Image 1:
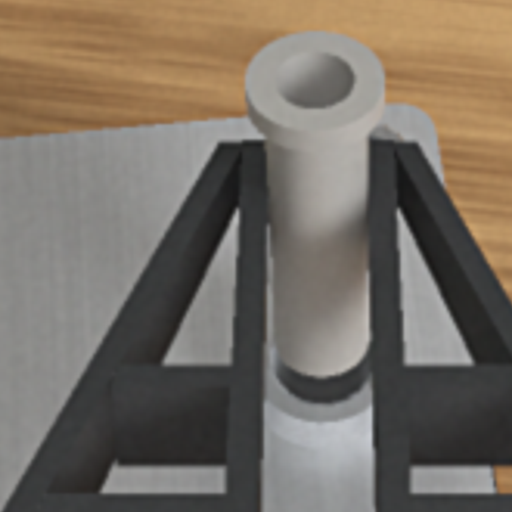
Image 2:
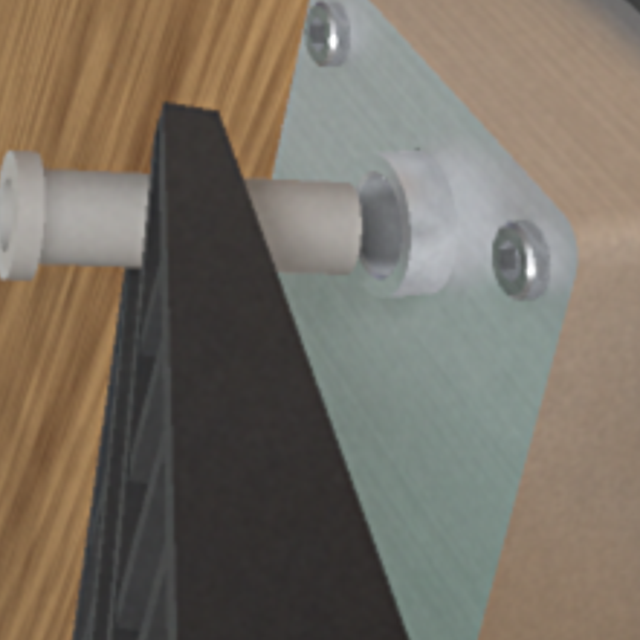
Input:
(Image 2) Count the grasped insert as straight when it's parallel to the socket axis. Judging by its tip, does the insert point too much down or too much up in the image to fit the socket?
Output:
down
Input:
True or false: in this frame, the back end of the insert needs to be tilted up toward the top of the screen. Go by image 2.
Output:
False
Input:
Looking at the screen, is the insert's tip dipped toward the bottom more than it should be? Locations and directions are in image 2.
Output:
Yes
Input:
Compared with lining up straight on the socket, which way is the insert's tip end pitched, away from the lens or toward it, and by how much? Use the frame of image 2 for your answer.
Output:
Toward the lens, 9°
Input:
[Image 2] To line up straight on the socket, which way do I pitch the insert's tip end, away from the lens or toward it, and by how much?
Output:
Away from the lens, 9°
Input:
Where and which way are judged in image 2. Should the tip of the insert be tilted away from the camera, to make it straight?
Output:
Yes
